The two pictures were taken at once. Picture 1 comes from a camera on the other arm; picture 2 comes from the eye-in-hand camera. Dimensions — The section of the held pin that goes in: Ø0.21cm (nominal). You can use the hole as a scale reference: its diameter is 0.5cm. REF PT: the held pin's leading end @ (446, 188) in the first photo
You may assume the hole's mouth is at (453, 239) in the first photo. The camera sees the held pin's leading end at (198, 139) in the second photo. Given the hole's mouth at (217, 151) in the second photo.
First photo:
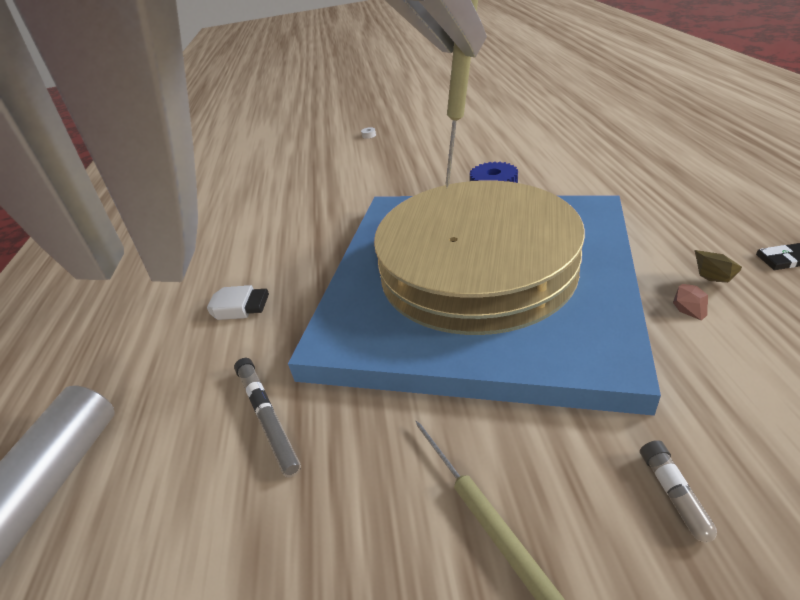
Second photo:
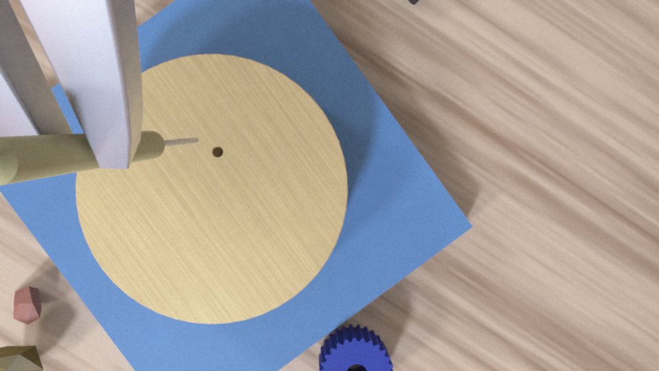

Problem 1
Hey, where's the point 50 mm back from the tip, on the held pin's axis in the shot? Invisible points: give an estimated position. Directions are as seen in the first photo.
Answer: (457, 92)
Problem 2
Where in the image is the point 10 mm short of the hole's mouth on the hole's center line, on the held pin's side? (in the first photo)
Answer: (452, 224)
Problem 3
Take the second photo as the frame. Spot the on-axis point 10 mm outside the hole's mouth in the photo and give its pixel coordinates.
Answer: (212, 150)
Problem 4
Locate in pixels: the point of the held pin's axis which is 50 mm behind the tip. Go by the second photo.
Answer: (133, 146)
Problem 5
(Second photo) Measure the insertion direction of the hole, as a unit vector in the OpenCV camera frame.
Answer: [-0.03, -0.01, 1.00]
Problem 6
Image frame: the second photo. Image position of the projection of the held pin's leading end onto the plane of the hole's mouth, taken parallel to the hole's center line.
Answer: (217, 146)
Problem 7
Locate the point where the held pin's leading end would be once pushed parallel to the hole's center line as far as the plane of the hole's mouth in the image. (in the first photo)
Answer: (450, 241)
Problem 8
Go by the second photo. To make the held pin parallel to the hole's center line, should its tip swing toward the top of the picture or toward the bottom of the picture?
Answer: down
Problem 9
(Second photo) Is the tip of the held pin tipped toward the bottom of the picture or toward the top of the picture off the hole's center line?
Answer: up
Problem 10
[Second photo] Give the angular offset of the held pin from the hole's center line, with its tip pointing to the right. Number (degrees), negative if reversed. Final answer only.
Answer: 6
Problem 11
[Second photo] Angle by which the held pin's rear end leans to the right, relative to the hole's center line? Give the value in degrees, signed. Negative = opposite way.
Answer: -6
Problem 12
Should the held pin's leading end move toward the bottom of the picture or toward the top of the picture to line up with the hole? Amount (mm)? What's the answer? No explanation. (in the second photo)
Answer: down, 2.4 mm
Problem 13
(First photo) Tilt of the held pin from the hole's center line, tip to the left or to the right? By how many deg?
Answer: left, 10°
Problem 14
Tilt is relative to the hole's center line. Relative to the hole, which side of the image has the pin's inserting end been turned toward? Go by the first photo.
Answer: Left
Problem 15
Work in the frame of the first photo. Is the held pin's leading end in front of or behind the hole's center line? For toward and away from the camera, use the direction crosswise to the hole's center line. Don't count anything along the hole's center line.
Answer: in front
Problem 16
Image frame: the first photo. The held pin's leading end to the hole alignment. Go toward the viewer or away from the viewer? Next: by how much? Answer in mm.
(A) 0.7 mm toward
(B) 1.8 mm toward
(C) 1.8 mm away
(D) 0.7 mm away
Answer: C
